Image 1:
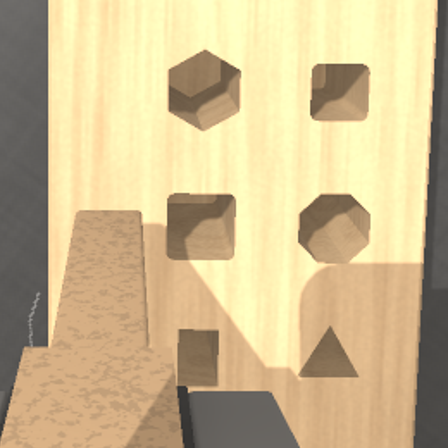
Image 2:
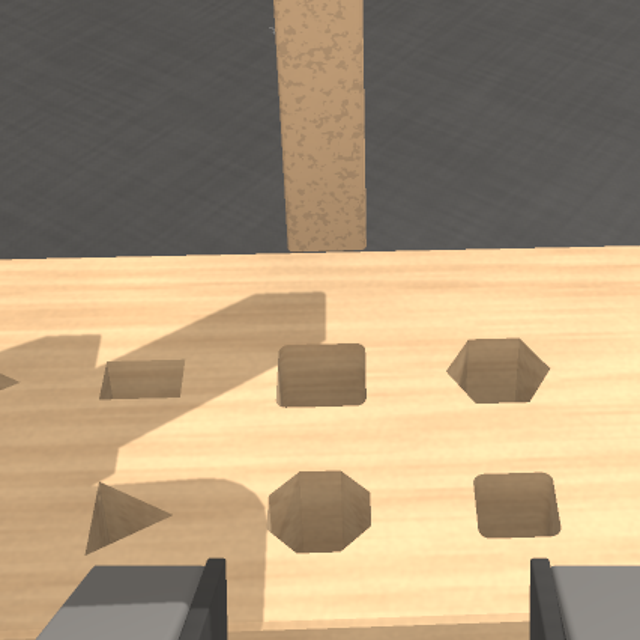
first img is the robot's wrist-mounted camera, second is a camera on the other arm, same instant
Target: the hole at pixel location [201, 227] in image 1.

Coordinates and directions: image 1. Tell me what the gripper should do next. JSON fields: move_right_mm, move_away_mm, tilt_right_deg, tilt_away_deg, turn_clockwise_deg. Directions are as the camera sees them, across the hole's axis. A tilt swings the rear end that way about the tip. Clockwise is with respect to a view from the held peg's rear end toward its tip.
{"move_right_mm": 12.8, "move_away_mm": 2.0, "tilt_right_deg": 0, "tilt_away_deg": 0, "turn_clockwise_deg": 1}
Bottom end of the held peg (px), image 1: [108, 242]
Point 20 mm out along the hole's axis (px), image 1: [212, 272]
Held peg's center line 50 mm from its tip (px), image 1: [98, 420]
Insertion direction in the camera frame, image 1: [0.00, -0.14, 0.99]
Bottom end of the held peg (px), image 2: [327, 228]
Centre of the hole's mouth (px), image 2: [321, 374]
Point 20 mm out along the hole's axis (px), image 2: [315, 232]
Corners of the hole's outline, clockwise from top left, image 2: [279, 345], [365, 343], [366, 405], [275, 408]
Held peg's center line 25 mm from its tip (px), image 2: [320, 38]
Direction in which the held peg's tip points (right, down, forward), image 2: [-0.01, 0.82, 0.58]
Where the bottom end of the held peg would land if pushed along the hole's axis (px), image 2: [329, 297]
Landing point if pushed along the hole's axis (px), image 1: [110, 220]
